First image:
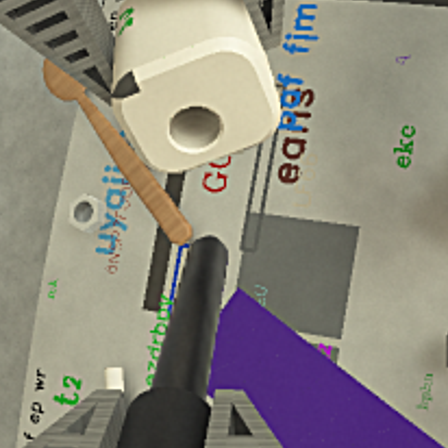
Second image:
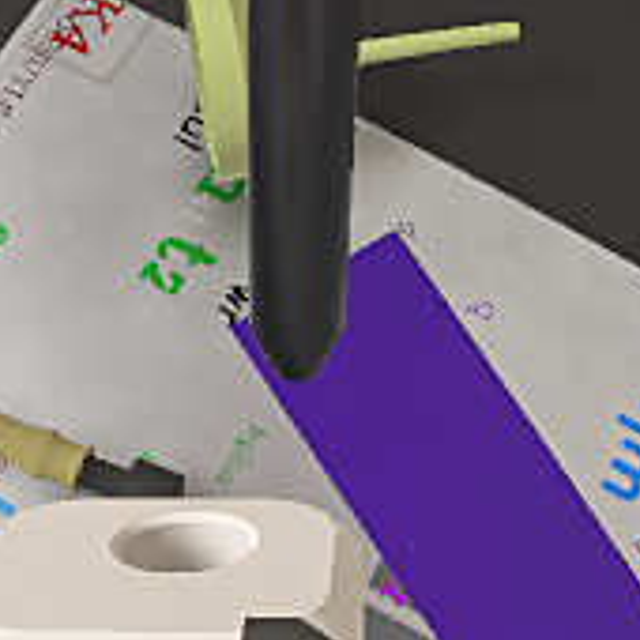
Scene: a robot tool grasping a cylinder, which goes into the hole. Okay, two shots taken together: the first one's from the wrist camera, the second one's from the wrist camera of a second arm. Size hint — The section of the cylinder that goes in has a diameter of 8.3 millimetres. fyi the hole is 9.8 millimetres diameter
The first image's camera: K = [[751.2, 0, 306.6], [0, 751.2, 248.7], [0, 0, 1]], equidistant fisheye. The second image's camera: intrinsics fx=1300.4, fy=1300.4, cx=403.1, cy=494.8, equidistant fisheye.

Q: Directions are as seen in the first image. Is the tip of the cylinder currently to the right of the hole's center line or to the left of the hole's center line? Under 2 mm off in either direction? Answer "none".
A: none

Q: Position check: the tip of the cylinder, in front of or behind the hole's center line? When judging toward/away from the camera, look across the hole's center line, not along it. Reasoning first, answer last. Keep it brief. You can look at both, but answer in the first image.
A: The first image: tip at [210, 245], hole at [195, 129]
The second image: tip at [296, 366], hole at [184, 540]
Let g be the gap along the axis, d the offset away from the first image's camera, and s the offset to the right in the first image
s ≈ 0.2 mm
In the first image it looks 23.7 mm out along the axis: 0.56 g + 0.83 d = 23.7
In the second image it looks 14.5 mm out along the axis: 0.91 g + 0.36 d + 0.18 s = 14.5
Solving: g = 6.3 mm, d = 24.3 mm
Answer: behind

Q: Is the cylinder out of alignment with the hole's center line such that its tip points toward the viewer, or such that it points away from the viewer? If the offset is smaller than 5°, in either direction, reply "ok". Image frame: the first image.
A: away

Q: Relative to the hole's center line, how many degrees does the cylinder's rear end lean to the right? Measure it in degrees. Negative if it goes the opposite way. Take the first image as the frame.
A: -9
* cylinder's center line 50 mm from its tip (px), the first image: [178, 391]
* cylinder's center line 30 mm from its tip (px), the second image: [302, 47]
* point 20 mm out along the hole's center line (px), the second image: [167, 271]
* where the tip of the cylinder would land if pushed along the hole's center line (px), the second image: [298, 433]
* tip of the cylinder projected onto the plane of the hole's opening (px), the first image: [207, 225]

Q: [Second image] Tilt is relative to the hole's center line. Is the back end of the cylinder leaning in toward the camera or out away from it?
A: toward

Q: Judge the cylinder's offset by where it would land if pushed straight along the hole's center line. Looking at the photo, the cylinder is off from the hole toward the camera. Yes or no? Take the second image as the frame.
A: No

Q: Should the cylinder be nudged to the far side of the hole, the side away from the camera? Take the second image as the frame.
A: No
